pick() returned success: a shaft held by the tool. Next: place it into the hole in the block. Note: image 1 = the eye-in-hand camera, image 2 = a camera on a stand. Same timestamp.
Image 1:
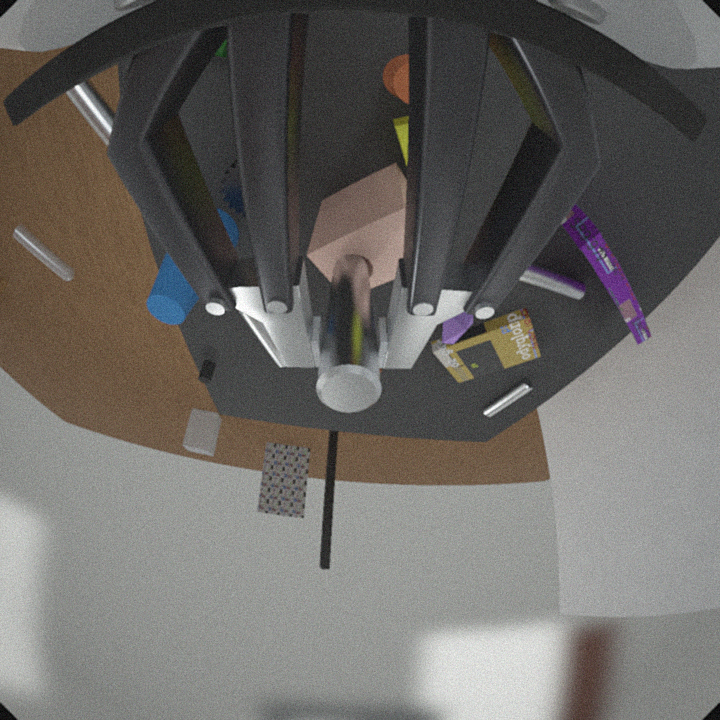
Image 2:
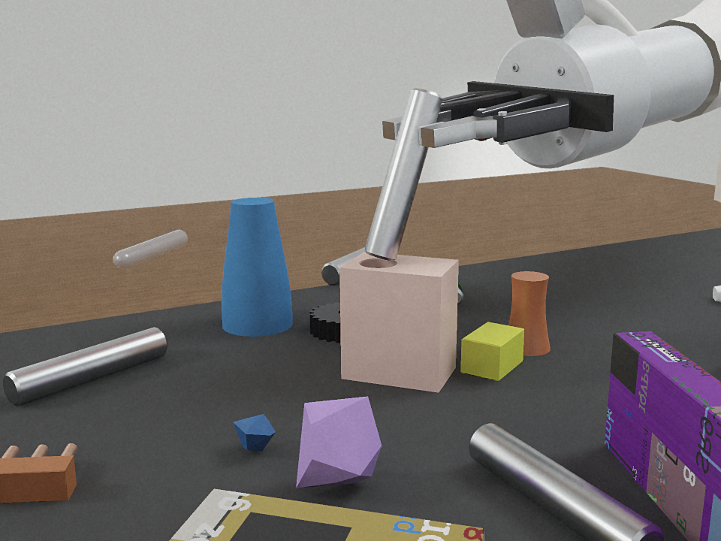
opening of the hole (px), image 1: (354, 270)
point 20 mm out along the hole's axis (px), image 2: (378, 225)
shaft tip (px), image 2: (379, 257)

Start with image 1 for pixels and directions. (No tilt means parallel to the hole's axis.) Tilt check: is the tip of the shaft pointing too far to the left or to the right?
left
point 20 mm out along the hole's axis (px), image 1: (352, 296)
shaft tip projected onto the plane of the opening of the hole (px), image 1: (351, 266)

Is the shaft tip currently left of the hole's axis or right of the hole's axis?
left

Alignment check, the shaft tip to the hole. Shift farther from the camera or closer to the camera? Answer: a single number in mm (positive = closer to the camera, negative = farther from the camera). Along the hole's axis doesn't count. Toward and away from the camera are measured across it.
-2.3

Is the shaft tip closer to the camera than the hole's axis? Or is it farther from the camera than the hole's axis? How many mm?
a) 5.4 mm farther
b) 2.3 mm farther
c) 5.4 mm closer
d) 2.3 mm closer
d

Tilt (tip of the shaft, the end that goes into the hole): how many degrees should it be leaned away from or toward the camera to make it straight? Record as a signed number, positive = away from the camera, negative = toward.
-18.5°

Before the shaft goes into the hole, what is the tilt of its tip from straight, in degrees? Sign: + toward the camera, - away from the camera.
-18.5°
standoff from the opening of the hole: 2.5 mm
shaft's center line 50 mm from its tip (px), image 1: (349, 319)
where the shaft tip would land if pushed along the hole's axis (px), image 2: (379, 261)
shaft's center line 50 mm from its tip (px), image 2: (406, 165)
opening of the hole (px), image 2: (378, 263)
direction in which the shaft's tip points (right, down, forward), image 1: [-0.02, -0.61, 0.79]
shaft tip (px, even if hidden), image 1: (350, 269)

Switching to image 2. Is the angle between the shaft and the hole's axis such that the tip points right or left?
left
